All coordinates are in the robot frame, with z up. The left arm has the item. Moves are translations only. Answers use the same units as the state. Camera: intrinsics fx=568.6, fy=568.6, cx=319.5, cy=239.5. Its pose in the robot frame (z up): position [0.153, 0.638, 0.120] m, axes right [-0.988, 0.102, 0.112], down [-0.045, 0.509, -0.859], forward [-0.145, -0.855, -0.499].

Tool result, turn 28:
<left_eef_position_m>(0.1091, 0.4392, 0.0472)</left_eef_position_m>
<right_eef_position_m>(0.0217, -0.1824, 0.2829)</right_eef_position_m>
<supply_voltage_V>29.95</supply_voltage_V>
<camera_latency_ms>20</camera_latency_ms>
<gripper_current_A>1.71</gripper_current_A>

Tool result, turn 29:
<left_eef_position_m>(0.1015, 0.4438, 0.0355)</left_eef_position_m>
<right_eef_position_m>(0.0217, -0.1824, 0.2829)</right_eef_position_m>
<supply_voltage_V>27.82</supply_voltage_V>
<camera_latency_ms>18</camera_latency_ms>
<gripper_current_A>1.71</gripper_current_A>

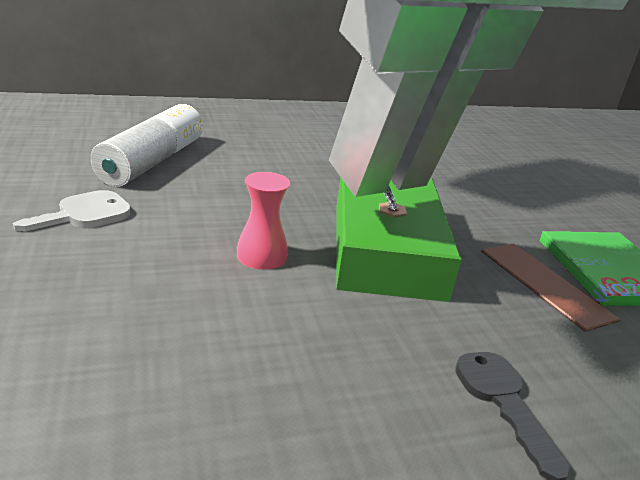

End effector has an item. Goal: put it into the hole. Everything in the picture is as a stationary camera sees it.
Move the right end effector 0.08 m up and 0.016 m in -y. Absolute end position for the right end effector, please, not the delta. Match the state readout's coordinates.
(0.0217, -0.1984, 0.3629)

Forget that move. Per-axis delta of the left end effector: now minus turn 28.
(-0.0076, 0.0046, -0.0117)

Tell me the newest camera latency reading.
18 ms
